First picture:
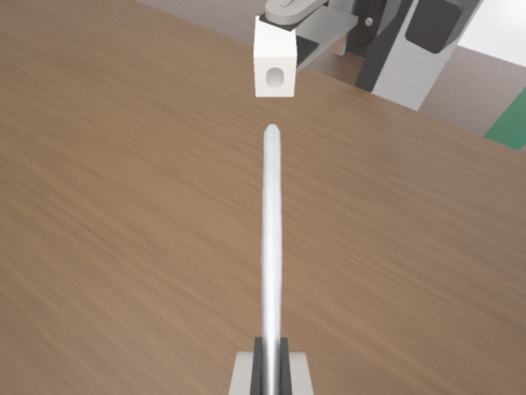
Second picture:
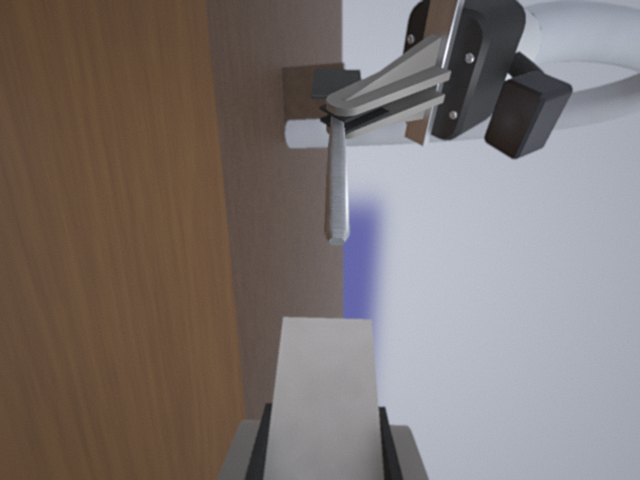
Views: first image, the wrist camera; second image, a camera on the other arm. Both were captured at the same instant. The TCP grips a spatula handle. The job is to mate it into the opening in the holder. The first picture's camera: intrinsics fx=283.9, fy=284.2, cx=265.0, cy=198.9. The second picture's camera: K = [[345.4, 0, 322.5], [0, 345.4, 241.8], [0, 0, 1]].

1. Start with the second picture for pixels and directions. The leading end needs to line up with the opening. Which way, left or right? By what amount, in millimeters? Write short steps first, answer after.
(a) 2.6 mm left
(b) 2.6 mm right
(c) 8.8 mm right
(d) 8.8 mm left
Leading end at (336,241), opening at (326,337)
Gap along the axis ≈ 37.5 mm
Pushed straight in, it lands at (336,339)
Its miss has a component of 9.5 px right
Scale that way ≈ 3.59 px/mm
Offset = 9.5 / 3.59 = 2.6 mm
=> a
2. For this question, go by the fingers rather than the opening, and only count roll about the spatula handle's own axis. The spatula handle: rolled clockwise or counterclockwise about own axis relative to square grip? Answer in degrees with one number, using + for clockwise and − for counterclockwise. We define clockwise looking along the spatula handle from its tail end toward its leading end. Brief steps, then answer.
Across its leading end, its midline runs from (328,241) to (344,241)
Square in the fingers, that would run from (328,241) to (344,241)
So it's rolled about 0°
=> 0
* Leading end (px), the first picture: (272,129)
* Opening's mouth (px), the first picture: (274,78)
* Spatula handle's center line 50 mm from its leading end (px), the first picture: (271,238)
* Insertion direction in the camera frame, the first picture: [0.01, -0.86, 0.51]
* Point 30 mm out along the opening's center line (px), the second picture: (328,255)
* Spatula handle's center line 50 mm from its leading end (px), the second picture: (337,161)
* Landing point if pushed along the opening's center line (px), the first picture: (272,73)
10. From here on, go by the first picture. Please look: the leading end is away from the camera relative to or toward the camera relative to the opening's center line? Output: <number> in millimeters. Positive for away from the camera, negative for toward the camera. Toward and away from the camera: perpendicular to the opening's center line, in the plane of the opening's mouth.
-2.7
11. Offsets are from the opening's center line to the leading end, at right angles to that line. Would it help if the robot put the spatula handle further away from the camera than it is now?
Yes
